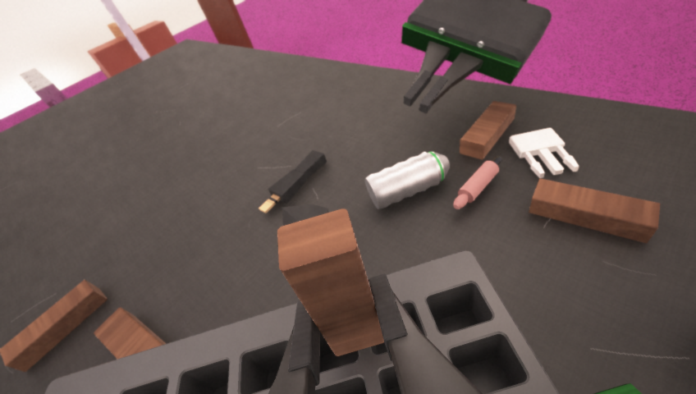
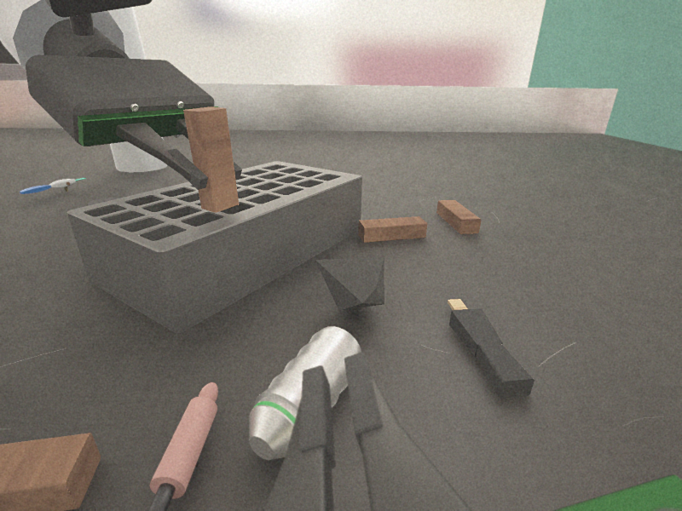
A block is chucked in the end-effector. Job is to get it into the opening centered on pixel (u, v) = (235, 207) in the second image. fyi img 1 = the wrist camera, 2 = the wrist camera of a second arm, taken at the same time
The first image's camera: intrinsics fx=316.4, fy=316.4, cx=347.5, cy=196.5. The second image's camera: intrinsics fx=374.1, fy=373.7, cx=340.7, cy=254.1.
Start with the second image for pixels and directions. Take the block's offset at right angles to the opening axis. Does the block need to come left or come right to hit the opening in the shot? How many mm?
Right, 10 mm
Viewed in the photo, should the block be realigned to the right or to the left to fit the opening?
Right
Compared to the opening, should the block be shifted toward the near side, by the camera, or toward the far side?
Toward the far side, 9 mm.
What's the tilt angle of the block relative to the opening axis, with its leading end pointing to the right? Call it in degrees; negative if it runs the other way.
1
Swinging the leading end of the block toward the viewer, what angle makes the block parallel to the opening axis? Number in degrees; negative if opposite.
1
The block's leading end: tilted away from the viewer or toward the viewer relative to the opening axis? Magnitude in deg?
away, 1°
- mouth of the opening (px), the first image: (329,346)
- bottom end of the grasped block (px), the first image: (356,330)
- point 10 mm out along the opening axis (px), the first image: (322,337)
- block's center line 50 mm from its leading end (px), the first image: (326,263)
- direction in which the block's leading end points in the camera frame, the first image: [0.20, 0.70, 0.69]
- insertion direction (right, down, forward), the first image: [0.23, 0.68, 0.69]
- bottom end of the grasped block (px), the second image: (220,206)
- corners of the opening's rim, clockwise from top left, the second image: (214,209), (239,201), (255,206), (231,214)
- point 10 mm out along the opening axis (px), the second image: (233,194)
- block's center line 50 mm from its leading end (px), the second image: (208,131)
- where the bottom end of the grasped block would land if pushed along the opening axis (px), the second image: (221,212)
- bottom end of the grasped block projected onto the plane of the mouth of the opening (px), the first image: (358,335)
